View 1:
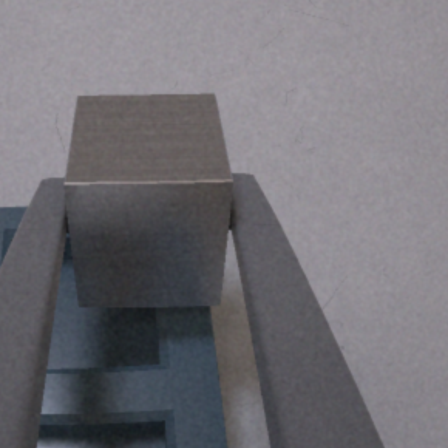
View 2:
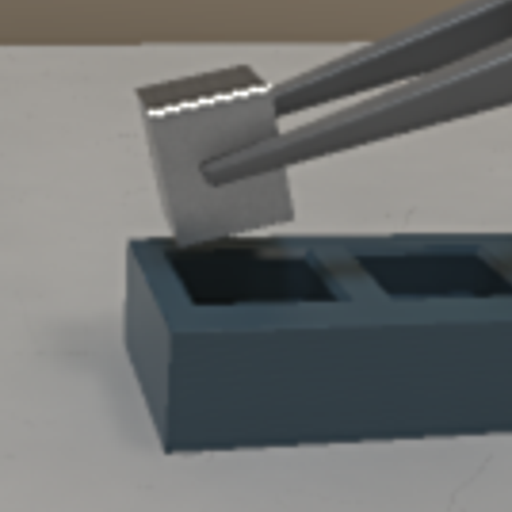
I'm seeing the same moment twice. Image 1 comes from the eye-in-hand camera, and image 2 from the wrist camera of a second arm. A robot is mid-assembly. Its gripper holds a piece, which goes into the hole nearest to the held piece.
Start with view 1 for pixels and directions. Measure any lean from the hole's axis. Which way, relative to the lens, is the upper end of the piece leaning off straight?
Away from the lens
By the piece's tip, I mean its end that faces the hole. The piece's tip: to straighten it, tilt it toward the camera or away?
Away, by 14.1°.
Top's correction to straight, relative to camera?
14.1° toward the camera.
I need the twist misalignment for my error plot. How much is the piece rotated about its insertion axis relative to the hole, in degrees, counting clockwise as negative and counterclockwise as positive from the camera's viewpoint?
-2.6°
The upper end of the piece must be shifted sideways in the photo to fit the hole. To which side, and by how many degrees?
Left, 2.3°
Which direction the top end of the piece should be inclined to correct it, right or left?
It should be inclined to the left.
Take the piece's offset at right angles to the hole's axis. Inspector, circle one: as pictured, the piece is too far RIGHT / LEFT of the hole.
Right
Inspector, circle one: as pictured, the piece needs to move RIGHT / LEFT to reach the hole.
Left
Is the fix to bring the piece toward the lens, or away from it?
Toward the lens, 2.6 mm.
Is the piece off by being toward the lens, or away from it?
Away from the lens, 2.6 mm.
